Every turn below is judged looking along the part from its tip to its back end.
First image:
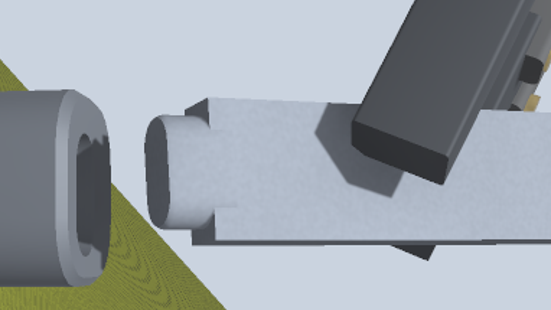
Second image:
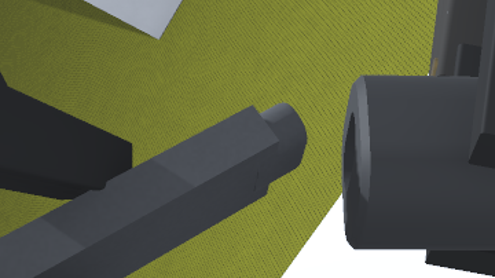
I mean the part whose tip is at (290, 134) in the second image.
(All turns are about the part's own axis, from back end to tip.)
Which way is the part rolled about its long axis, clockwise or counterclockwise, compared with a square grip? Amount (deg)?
Clockwise, 22 degrees
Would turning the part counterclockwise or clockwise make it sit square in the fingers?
Counterclockwise
